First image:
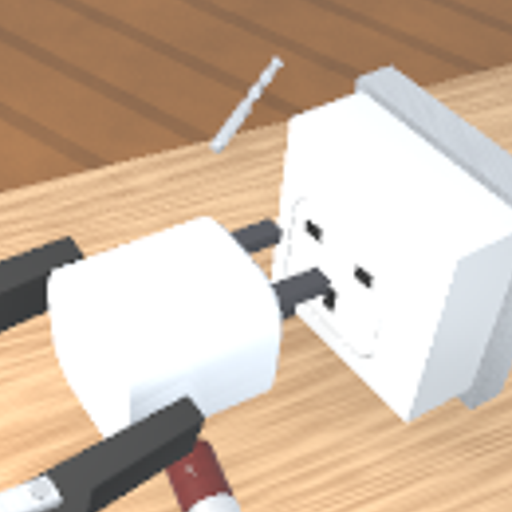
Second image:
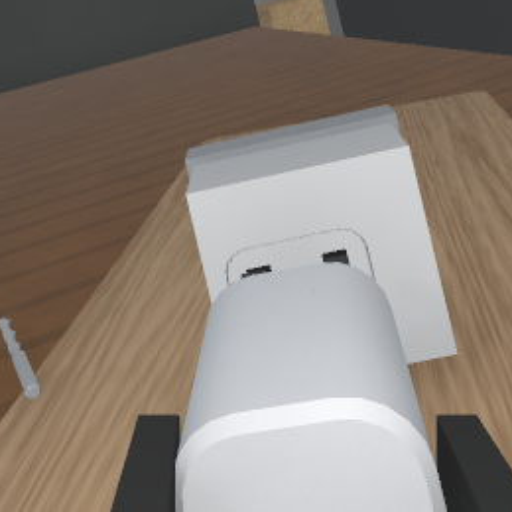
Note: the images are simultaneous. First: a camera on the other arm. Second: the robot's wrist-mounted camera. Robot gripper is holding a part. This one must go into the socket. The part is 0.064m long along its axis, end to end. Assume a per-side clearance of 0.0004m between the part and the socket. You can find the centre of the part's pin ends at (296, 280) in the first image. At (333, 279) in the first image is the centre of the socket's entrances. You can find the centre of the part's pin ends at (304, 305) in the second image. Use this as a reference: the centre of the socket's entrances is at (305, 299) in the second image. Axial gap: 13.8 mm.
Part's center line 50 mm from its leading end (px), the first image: (132, 345)
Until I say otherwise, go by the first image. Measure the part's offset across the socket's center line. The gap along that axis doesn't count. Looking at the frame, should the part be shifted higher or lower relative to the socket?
Lower
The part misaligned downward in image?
No
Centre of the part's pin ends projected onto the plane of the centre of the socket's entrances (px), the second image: (300, 278)
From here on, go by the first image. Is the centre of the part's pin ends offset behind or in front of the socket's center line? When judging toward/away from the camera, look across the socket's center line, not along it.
In front
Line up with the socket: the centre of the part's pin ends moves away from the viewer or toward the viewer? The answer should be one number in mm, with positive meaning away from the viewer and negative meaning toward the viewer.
+4.9
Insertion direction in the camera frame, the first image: [0.83, -0.42, 0.37]
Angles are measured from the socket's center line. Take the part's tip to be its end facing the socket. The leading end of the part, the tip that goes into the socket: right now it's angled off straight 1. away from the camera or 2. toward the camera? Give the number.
2
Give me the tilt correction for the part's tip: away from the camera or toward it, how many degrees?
Away from the camera, 2°
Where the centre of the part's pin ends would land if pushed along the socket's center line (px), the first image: (336, 262)
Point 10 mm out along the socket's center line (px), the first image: (304, 292)
